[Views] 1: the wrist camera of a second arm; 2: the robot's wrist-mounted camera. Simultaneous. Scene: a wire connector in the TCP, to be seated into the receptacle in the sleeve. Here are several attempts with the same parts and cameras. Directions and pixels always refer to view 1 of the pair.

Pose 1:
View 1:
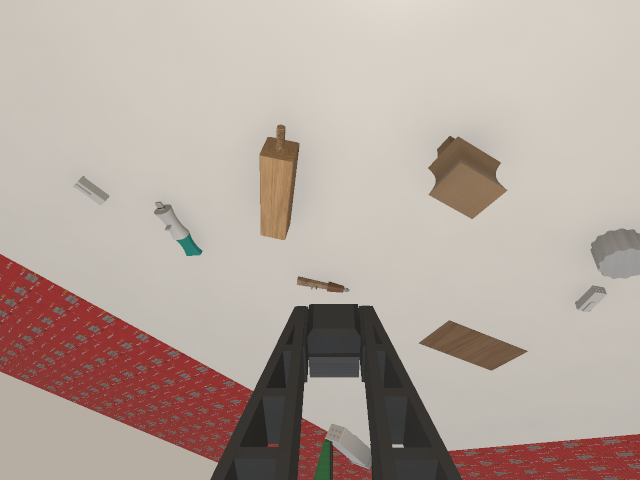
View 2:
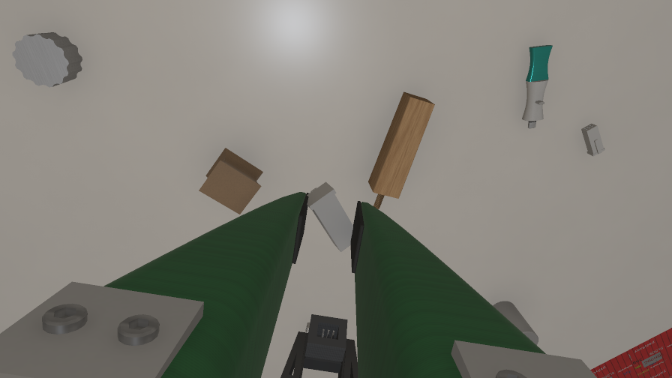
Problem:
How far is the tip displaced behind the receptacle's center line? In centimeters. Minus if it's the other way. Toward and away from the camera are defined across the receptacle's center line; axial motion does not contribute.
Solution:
0.34
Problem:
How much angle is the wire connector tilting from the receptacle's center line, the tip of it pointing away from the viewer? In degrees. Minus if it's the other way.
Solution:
1
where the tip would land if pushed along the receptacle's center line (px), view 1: (334, 353)

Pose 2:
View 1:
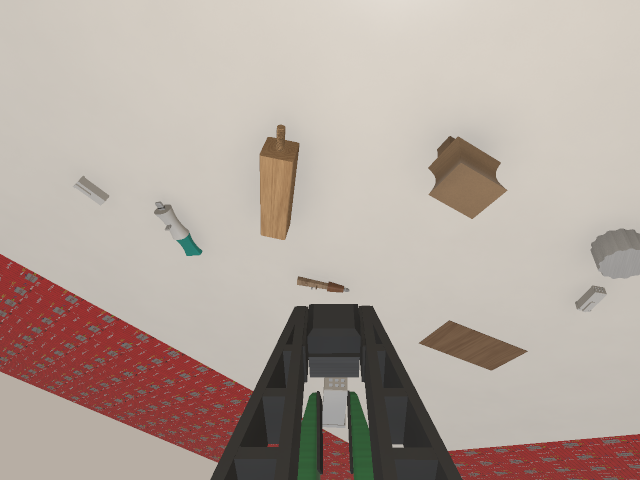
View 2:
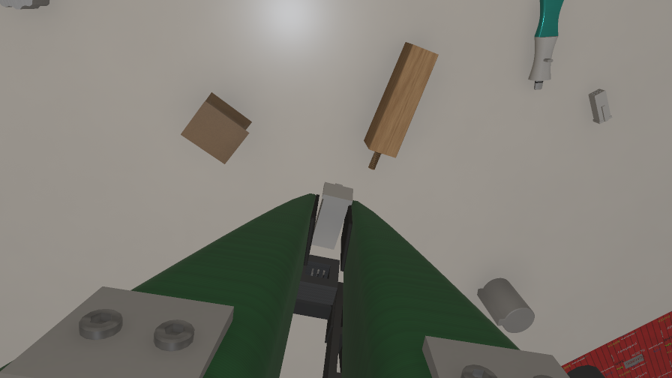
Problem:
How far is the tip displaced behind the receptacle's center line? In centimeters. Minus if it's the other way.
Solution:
0.12
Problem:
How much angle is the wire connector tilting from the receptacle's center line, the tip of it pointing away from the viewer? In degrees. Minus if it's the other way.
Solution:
0
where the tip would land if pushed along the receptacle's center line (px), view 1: (335, 357)

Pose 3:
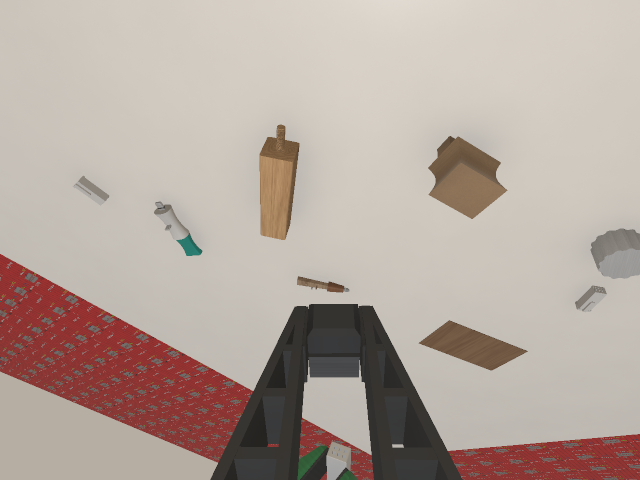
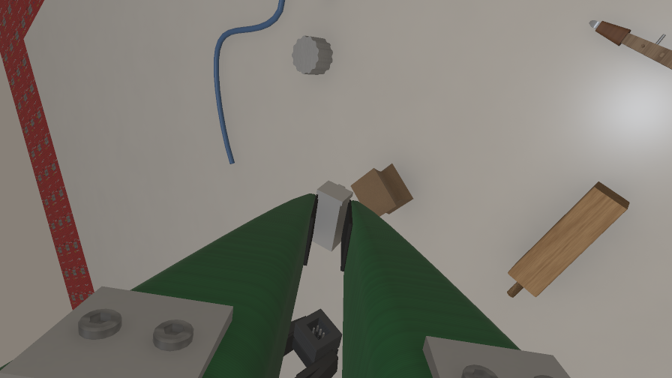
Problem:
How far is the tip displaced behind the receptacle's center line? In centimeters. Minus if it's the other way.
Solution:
-0.37
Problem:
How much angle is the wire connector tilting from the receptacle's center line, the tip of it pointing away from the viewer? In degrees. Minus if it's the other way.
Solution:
0
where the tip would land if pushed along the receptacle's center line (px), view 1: (338, 367)

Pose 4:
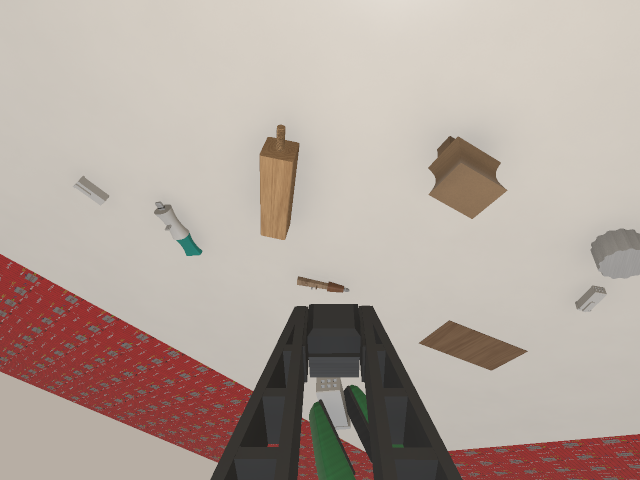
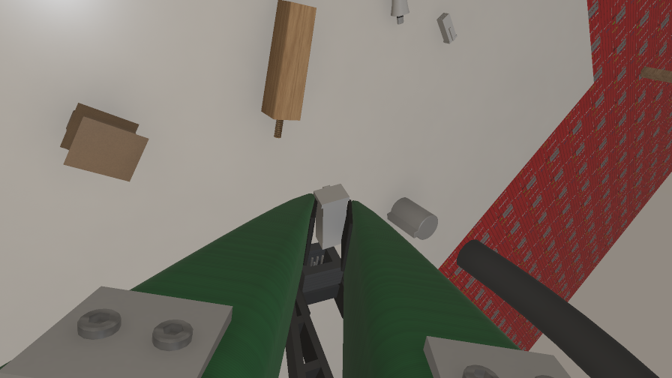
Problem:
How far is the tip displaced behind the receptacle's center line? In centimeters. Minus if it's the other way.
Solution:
-0.20
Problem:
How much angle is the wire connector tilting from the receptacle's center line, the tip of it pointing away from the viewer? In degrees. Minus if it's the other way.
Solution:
1
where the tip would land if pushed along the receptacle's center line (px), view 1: (327, 364)

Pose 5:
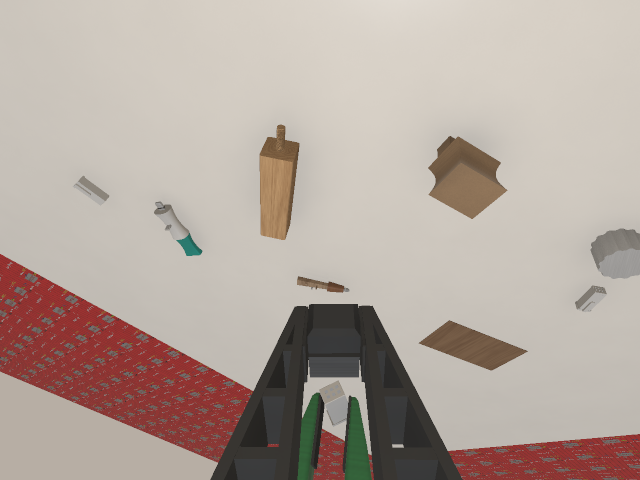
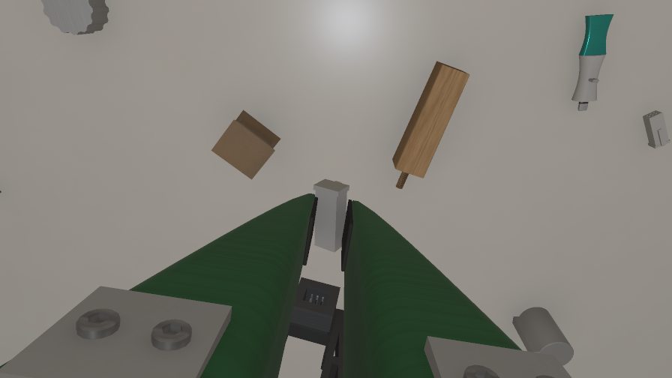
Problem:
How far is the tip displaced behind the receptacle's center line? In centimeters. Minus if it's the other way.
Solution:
0.47
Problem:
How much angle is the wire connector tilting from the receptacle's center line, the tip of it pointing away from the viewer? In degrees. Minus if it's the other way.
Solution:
-13
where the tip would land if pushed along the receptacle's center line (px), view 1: (331, 350)
